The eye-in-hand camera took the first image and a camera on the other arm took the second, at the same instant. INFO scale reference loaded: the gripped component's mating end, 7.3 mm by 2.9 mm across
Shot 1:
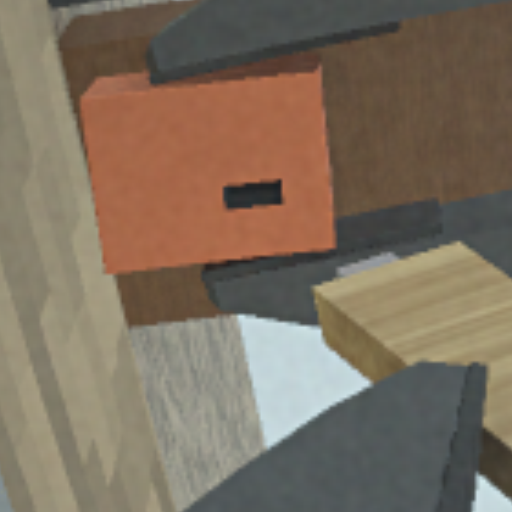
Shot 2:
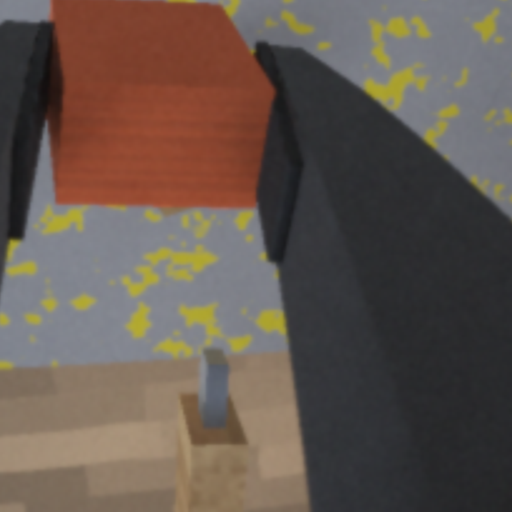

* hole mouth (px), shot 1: (252, 195)
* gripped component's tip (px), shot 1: (364, 271)
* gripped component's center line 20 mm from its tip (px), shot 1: (431, 322)
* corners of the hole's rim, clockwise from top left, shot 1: (222, 186), (280, 179), (283, 204), (225, 210)
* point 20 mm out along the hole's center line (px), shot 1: (244, 237)
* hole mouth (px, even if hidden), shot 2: (172, 168)
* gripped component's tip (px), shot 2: (214, 355)
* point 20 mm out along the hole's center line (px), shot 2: (156, 294)
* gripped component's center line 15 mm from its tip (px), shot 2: (209, 460)
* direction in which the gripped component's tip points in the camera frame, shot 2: [0.01, -0.99, -0.15]
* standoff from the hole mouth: 20.0 mm
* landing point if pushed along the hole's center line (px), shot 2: (238, 224)
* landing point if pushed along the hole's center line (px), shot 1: (361, 225)
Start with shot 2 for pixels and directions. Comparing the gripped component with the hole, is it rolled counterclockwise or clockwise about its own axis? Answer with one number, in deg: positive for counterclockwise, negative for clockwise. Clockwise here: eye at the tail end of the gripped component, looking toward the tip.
6
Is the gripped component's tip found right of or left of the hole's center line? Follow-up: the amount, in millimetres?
9.1 mm right
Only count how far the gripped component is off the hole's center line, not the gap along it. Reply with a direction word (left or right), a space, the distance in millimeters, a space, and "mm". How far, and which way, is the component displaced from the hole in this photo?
right 9.1 mm
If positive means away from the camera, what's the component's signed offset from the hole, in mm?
-12.1 mm
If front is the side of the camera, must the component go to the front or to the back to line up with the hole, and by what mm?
To the back, 12.1 mm.
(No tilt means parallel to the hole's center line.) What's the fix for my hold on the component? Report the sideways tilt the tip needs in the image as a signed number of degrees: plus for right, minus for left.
7°
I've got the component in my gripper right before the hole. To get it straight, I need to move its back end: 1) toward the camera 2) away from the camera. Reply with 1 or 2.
2
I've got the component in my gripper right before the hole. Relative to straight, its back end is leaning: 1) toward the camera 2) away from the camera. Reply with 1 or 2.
1
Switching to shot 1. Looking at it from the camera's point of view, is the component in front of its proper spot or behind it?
behind
